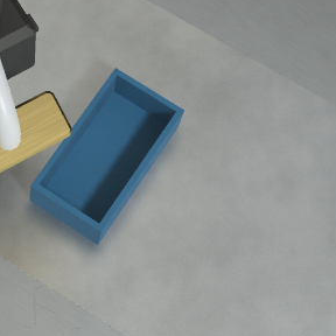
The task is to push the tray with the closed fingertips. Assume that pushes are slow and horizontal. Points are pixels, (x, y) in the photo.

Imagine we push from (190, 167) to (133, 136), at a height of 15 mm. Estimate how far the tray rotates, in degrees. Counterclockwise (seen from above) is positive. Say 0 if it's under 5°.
22
